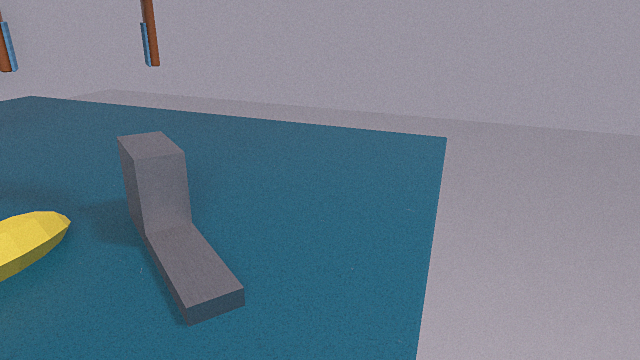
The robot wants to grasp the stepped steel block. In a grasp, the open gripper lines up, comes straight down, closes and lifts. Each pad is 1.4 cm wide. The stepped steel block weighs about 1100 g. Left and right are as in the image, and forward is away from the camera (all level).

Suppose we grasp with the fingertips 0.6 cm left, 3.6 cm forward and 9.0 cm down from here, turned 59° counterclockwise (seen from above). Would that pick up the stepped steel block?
No
